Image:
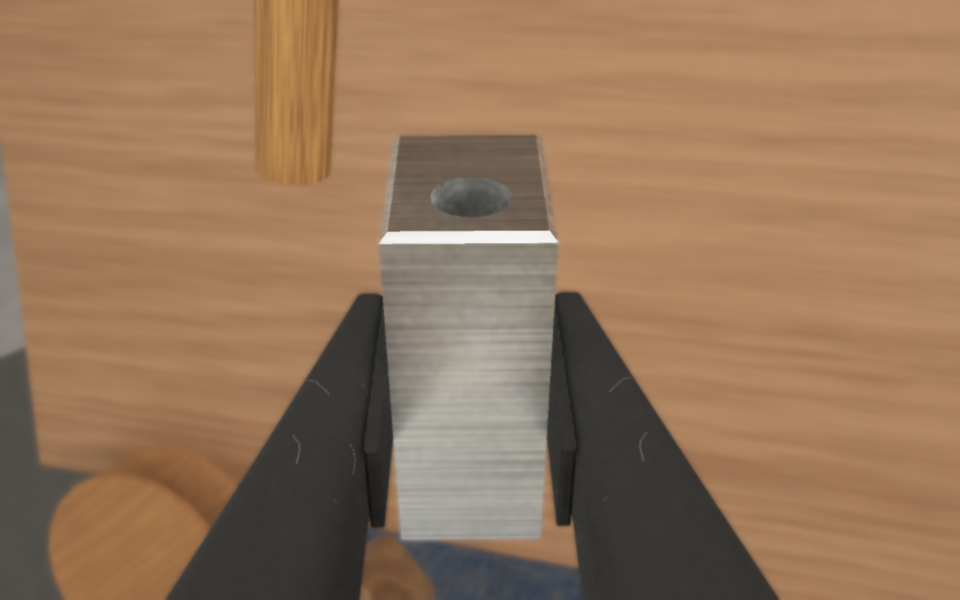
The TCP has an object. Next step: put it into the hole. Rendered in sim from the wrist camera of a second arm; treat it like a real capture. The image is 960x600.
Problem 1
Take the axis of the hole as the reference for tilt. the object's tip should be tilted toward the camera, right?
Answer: no
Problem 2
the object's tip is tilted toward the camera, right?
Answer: yes
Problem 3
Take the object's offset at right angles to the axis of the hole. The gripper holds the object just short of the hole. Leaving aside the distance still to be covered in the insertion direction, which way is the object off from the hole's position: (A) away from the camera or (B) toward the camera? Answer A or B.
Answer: A
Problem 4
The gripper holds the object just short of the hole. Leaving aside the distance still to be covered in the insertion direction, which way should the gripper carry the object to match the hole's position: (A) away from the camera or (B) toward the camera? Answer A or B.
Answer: B
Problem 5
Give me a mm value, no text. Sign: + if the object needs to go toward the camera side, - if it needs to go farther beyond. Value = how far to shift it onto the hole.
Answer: 7.7
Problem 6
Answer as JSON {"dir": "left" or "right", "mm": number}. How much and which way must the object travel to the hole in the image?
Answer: {"dir": "right", "mm": 19.9}
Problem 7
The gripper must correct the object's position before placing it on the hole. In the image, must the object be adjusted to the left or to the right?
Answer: To the right
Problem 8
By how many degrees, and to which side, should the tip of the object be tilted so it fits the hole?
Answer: 8° to the right
